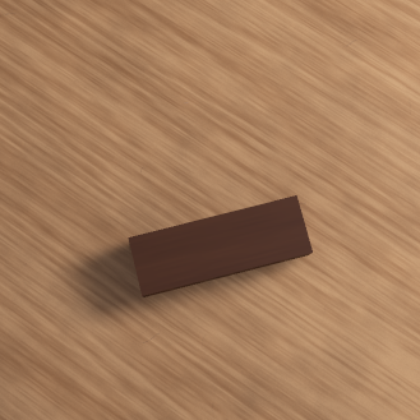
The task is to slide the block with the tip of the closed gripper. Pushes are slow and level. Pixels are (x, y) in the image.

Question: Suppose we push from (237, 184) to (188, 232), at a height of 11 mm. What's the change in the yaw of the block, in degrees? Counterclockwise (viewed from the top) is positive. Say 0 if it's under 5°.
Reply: 12
